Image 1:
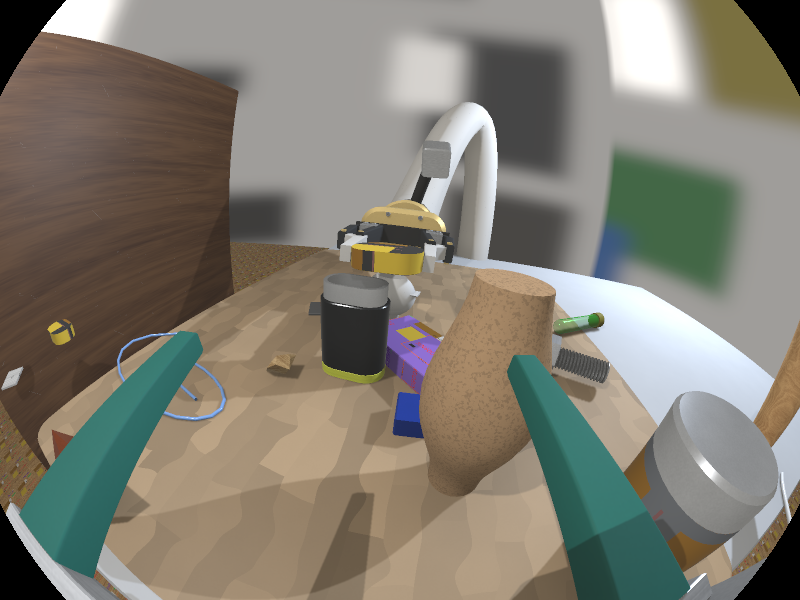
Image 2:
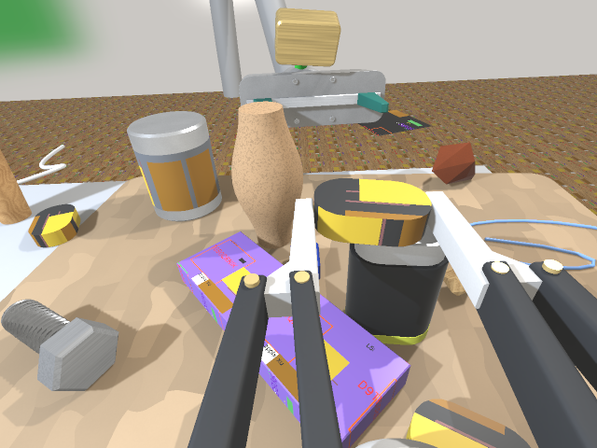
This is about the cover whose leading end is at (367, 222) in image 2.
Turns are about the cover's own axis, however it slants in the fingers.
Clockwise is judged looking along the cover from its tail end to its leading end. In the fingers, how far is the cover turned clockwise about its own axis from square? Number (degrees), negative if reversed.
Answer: 8
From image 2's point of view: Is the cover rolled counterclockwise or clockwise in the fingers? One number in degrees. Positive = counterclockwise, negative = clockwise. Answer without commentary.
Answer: -8
